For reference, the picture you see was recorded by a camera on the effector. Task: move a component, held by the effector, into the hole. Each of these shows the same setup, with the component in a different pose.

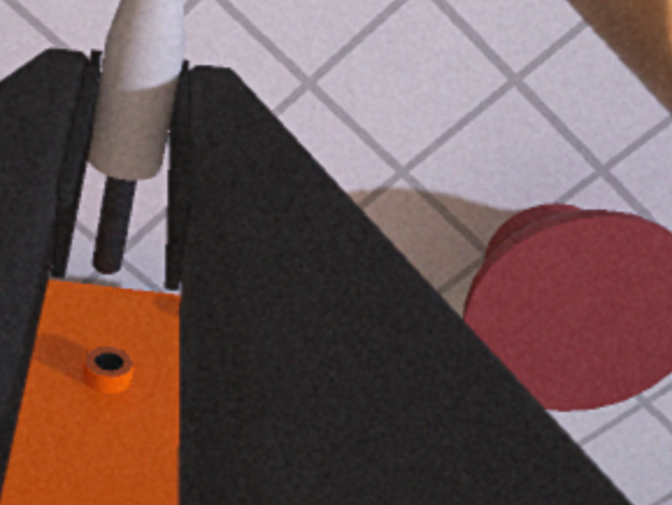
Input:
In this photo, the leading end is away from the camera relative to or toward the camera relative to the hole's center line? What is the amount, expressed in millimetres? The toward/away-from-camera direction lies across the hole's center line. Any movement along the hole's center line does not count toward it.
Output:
3.8 mm toward
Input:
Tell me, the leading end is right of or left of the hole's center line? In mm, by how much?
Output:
1.6 mm left
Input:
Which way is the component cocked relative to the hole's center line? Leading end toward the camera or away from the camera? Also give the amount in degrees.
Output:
1 degree toward
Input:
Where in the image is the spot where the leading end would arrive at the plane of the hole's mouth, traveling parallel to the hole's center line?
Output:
(94, 379)

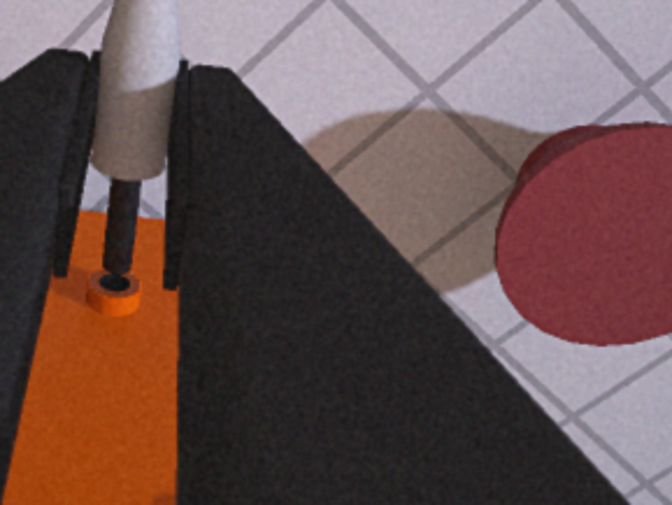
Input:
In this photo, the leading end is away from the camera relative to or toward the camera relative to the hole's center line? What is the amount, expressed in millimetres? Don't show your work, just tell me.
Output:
0.0 mm
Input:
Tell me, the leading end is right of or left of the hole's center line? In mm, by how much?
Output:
0.0 mm
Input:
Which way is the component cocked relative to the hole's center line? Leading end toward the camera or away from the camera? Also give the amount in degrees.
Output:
0 degrees
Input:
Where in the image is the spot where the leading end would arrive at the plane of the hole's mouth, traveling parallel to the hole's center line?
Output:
(114, 283)

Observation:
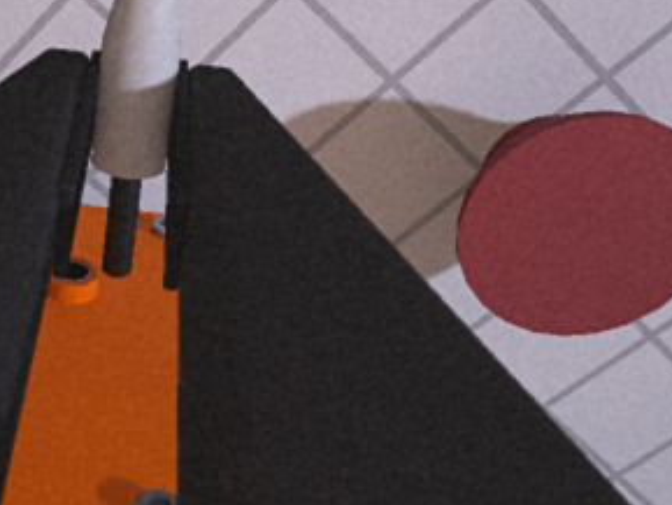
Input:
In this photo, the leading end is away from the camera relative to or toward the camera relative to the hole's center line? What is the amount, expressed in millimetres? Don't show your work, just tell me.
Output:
1.5 mm toward
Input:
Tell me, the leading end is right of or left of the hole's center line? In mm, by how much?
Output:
5.1 mm right
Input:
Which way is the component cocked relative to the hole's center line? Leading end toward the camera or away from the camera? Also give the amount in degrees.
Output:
3 degrees toward
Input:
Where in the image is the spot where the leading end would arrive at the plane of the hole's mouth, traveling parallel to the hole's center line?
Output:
(115, 282)

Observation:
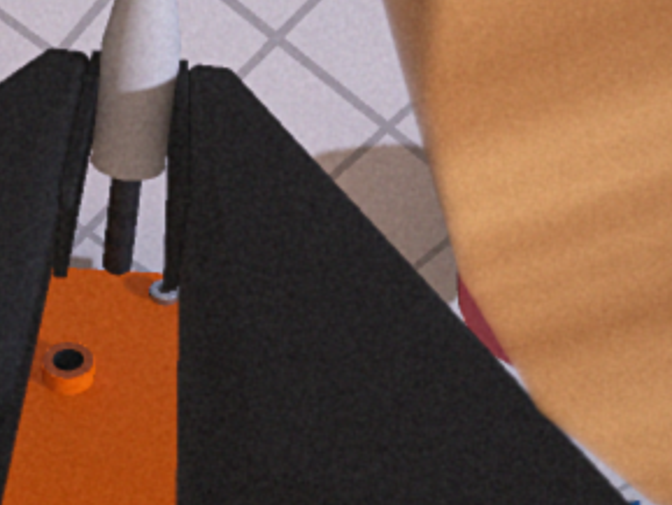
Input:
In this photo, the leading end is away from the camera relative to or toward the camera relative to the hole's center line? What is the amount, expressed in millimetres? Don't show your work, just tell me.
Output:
4.3 mm away
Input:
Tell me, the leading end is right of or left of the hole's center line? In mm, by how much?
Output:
5.6 mm right
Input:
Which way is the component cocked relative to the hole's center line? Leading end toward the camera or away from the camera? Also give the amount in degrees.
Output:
5 degrees toward
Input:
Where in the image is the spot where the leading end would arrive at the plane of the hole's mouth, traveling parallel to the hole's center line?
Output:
(114, 335)

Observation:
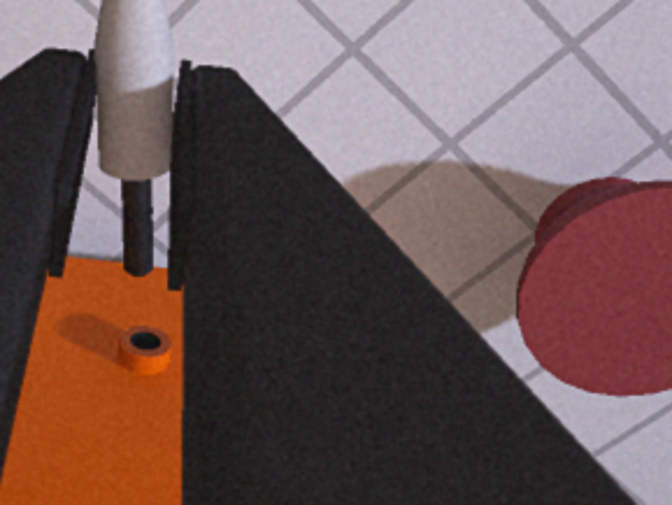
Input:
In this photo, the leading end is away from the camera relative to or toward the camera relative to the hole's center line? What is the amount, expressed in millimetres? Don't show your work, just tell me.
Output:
0.9 mm away
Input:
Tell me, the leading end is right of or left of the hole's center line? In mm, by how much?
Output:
1.9 mm left
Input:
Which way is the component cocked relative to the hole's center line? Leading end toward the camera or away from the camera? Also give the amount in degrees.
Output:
0 degrees
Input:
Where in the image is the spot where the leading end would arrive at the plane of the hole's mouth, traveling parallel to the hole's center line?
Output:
(130, 334)

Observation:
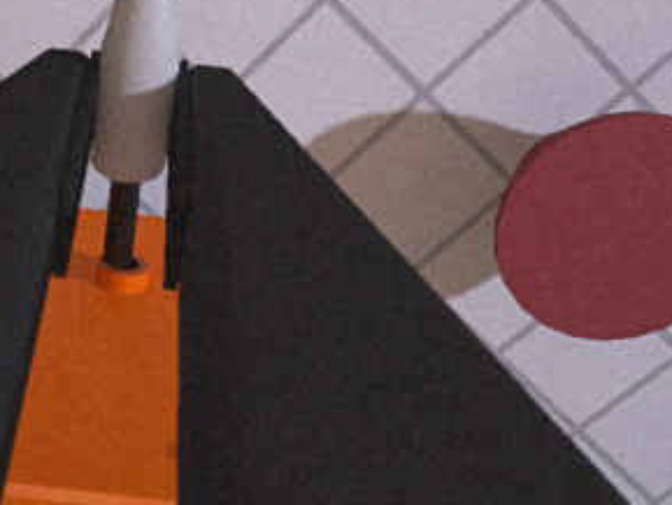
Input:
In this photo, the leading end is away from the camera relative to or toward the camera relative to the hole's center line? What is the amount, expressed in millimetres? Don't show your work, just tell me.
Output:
0.6 mm toward
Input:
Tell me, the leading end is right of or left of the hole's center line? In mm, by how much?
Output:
0.8 mm left
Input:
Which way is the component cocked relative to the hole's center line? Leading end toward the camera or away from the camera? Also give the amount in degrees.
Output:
11 degrees away
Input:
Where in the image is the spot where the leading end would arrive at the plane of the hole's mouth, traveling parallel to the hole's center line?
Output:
(116, 264)
